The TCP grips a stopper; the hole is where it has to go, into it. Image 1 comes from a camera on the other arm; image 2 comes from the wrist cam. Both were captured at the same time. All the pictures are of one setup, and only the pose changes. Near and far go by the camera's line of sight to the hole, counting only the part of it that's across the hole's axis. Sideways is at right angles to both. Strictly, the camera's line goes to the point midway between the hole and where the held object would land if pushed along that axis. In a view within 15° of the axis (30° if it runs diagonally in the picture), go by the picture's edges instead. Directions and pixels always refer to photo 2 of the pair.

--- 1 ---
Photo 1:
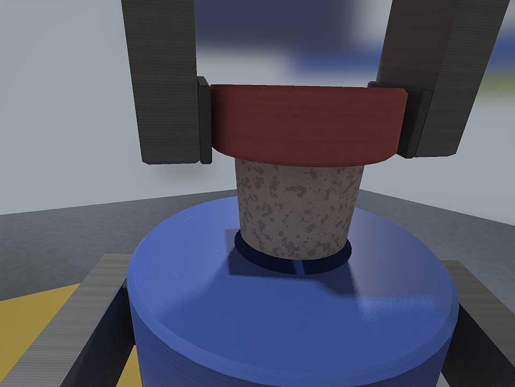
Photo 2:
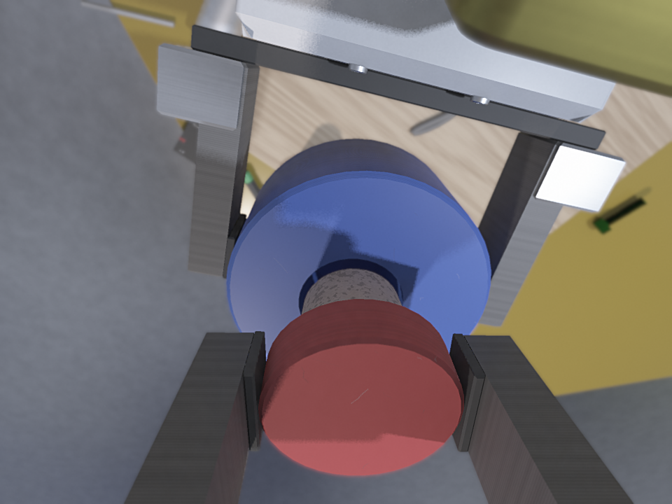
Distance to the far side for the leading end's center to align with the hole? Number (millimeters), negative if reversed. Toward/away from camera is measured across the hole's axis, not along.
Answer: 0.0
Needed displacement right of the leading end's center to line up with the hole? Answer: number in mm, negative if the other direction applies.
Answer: 0.0

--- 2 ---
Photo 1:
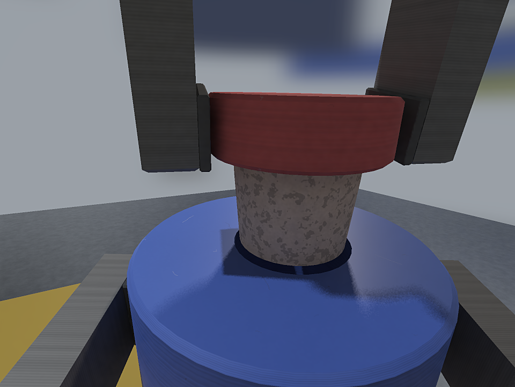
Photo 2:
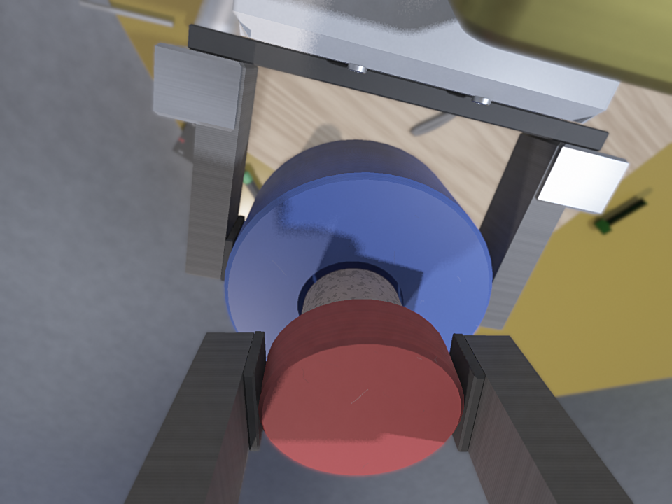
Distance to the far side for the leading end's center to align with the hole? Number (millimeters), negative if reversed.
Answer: -0.1
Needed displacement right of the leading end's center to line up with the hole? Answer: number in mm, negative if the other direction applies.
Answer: -0.2

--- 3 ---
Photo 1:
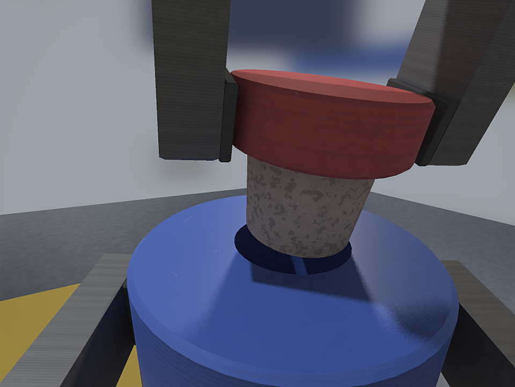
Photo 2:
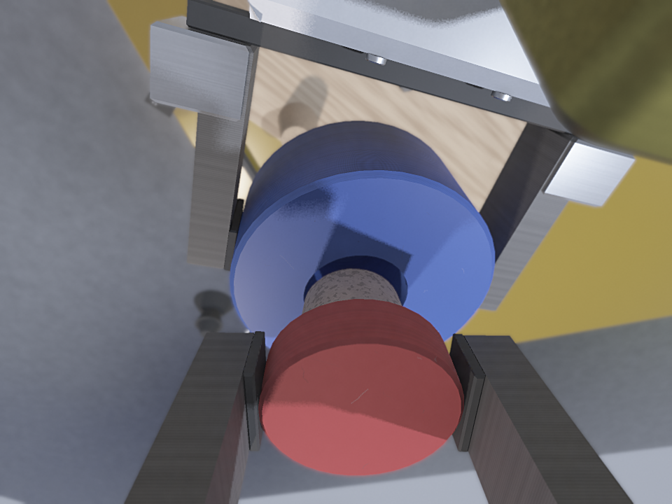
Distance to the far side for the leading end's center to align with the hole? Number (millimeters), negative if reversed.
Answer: -1.1
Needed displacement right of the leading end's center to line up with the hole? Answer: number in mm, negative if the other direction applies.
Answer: 2.1

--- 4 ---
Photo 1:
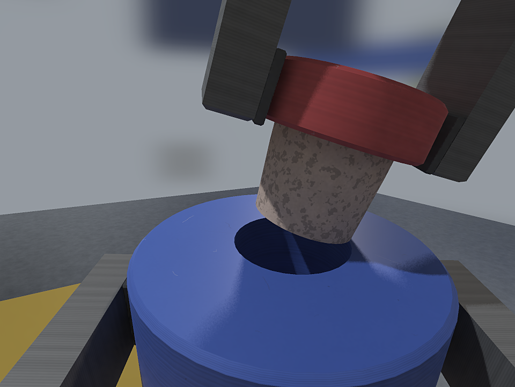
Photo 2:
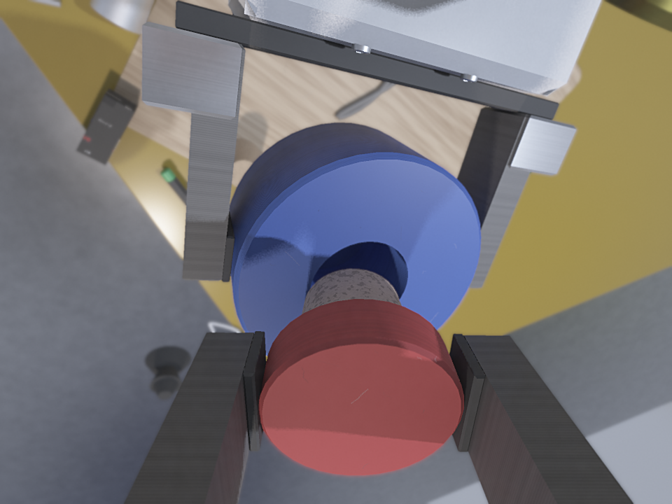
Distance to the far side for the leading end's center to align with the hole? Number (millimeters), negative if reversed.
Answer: -1.7
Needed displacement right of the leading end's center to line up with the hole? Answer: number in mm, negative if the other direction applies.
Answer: 5.9

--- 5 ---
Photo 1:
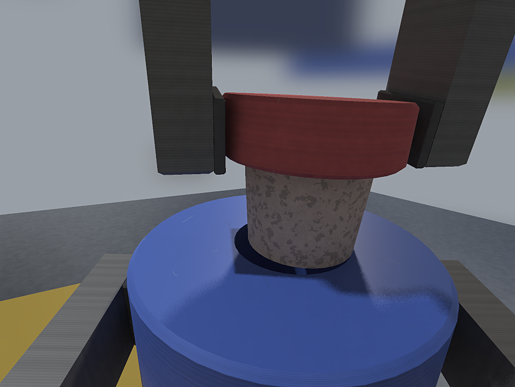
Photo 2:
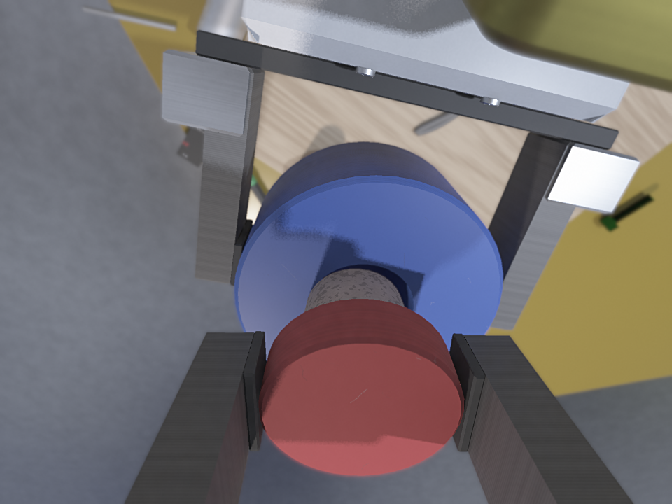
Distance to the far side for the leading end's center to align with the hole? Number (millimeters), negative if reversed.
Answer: 0.8
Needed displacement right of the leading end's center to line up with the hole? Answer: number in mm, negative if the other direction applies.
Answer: 2.1
